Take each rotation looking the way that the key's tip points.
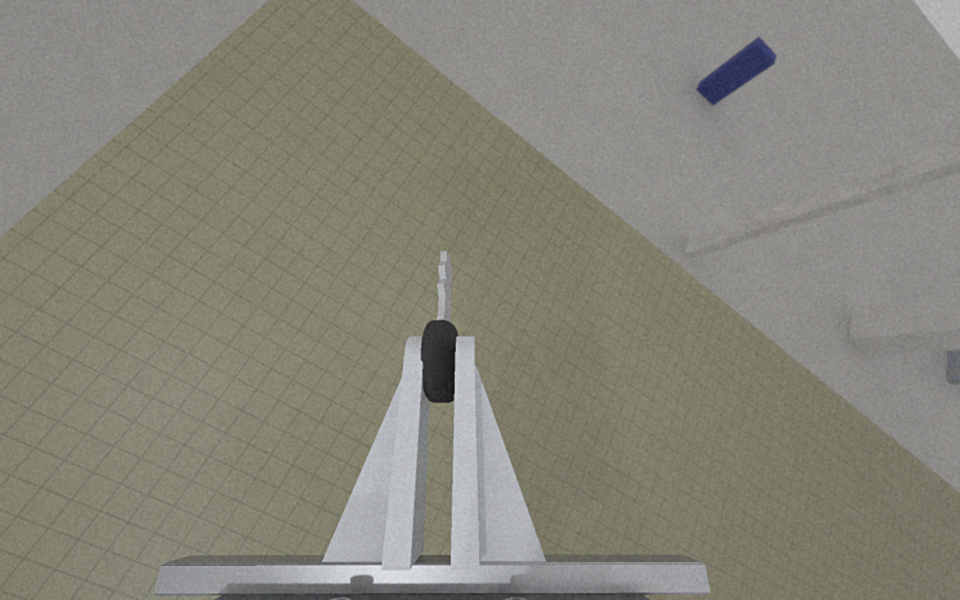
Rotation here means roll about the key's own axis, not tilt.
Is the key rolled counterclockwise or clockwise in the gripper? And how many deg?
Counterclockwise, 18 degrees
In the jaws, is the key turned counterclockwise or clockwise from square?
Counterclockwise
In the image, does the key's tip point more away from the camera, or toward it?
Away
